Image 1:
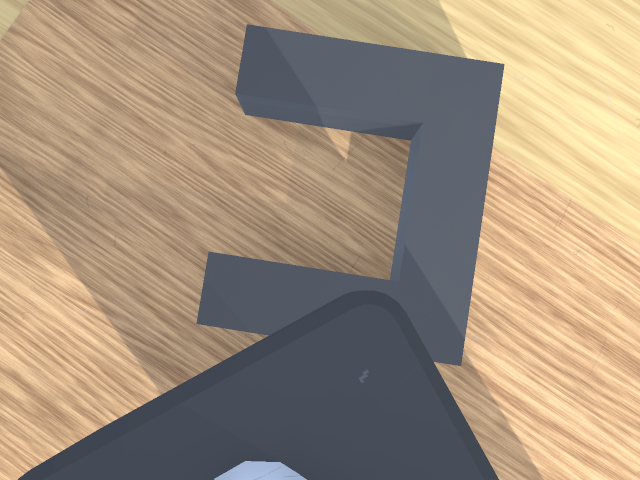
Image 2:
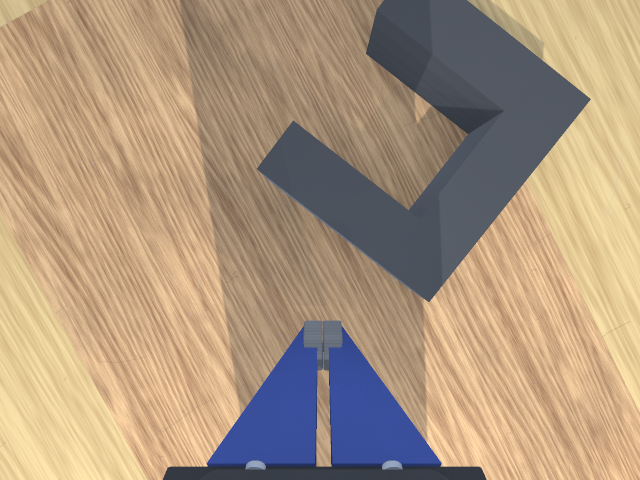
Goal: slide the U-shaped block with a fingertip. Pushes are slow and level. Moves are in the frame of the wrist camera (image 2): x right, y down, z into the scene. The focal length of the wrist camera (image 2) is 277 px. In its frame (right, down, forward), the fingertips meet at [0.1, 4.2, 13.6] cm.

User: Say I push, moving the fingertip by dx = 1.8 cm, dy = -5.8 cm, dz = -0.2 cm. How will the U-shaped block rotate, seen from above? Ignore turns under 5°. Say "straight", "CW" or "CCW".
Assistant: CW
